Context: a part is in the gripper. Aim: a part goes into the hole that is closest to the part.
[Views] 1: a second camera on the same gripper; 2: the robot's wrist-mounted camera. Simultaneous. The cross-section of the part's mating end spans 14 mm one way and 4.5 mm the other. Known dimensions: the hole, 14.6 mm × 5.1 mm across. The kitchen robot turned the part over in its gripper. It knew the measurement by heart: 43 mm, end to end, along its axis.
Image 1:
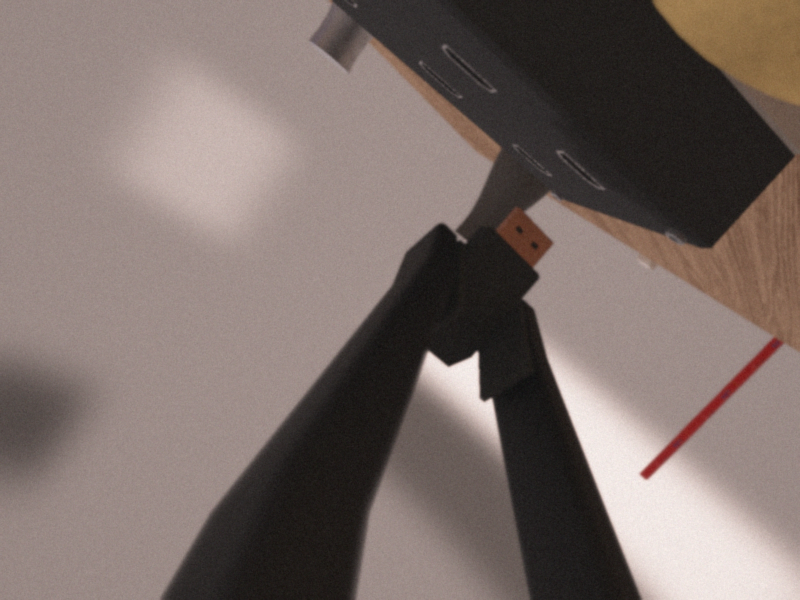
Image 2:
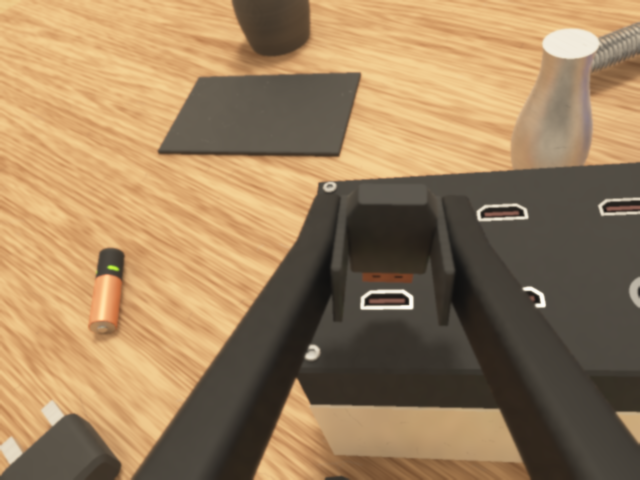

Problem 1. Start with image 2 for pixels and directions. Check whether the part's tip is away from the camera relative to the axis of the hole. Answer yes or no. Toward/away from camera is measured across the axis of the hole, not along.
no
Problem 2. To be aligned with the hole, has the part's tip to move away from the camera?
yes
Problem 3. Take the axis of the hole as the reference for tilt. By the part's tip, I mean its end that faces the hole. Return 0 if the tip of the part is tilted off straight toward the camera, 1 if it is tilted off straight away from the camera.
1
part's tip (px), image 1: (533, 224)
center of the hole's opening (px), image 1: (579, 169)
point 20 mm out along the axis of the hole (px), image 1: (530, 230)
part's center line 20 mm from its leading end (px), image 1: (484, 282)
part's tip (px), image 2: (387, 275)
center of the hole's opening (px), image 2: (386, 299)
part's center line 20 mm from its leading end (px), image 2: (389, 243)
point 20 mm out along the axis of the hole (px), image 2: (381, 263)
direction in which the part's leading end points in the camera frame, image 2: [0.09, 0.47, 0.88]
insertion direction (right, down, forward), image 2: [0.18, 0.61, 0.77]
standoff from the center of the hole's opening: 18.5 mm
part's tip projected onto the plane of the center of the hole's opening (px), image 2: (391, 308)
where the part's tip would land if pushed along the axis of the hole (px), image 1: (580, 167)
